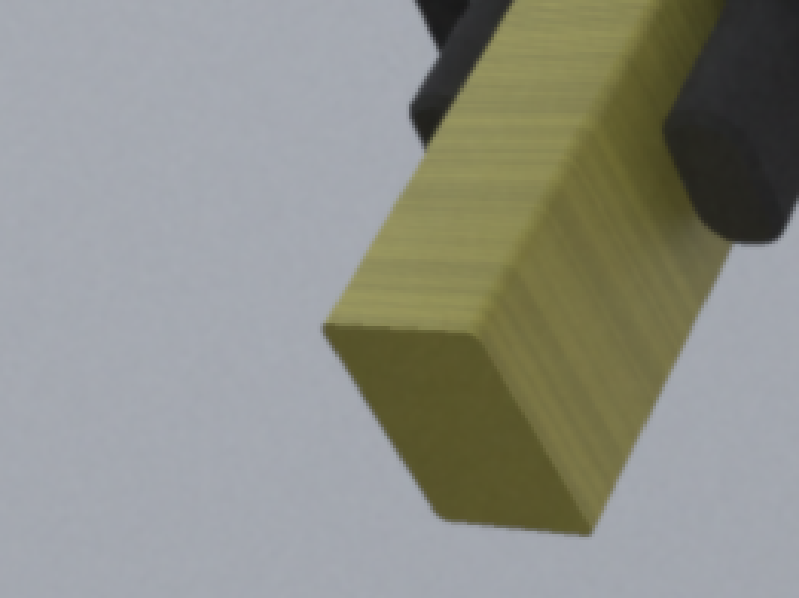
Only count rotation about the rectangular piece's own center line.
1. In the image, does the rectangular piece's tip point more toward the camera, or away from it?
toward

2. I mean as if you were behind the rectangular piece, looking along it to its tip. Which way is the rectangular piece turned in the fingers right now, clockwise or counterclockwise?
clockwise

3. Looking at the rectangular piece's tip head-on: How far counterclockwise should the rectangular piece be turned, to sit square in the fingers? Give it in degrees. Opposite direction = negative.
-4.9
